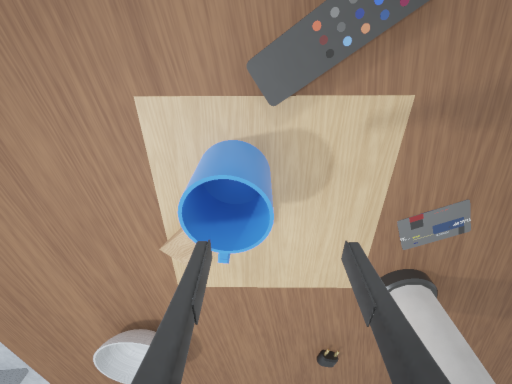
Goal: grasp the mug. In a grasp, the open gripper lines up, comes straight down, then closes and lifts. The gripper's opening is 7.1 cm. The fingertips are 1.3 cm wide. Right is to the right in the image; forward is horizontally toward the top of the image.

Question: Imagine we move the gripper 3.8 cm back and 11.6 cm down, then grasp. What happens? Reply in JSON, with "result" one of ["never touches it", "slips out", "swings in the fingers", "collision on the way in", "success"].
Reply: {"result": "success"}

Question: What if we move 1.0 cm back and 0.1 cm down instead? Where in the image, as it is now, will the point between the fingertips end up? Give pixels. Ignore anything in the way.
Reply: [276, 260]

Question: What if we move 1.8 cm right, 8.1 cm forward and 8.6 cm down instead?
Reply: [301, 70]

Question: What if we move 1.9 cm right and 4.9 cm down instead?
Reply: [300, 200]

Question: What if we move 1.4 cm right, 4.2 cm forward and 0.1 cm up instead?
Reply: [311, 181]

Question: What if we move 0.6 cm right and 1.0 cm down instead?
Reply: [285, 236]

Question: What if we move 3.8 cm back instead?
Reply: [274, 295]

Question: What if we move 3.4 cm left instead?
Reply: [214, 248]

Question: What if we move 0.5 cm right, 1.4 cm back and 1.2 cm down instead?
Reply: [282, 252]
